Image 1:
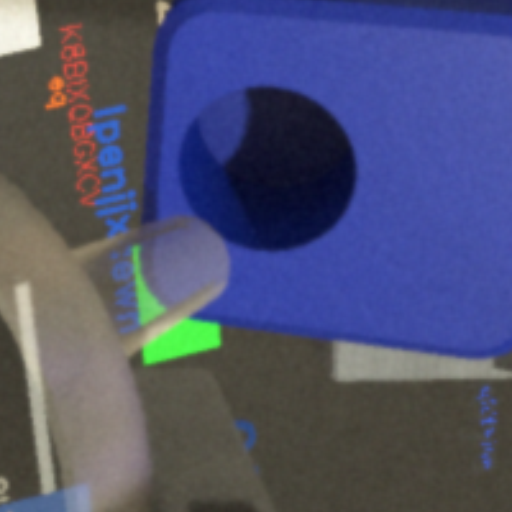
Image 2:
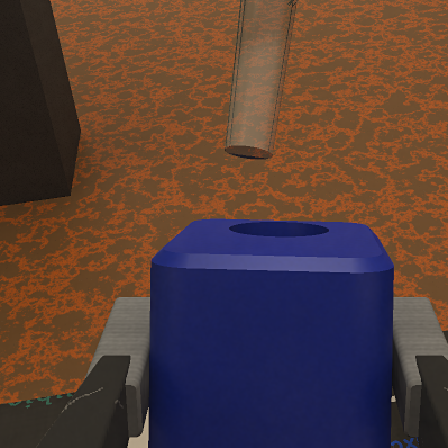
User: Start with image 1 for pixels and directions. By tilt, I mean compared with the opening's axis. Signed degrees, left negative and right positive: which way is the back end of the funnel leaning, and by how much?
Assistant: -18.4°

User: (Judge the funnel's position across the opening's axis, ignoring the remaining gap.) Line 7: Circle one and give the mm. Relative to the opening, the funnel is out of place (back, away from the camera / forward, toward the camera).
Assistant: Back, away from the camera, 7 mm

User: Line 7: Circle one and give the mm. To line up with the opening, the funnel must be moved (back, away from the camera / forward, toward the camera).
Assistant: Forward, toward the camera, 7 mm

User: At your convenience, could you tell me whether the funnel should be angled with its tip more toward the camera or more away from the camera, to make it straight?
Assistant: Toward

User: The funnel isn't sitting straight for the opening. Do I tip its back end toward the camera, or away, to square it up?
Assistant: Away

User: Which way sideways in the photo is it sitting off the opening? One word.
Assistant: left

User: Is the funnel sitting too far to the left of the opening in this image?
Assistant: Yes
